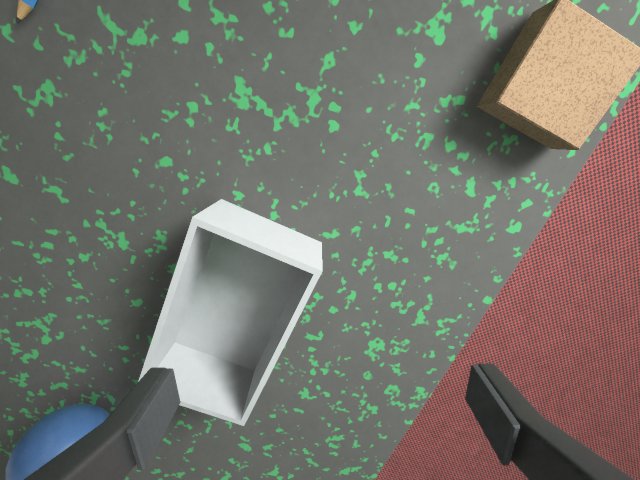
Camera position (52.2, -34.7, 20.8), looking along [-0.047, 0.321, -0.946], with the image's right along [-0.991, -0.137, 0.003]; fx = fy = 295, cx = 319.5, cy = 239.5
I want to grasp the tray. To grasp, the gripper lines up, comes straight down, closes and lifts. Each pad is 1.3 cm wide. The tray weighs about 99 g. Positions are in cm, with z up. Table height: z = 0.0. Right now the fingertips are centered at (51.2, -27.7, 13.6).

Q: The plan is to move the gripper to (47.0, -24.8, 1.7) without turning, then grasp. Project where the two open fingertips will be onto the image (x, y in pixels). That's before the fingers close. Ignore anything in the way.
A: (311, 291) and (434, 290)

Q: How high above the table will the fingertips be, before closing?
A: 1.7 cm

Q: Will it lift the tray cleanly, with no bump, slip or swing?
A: No.
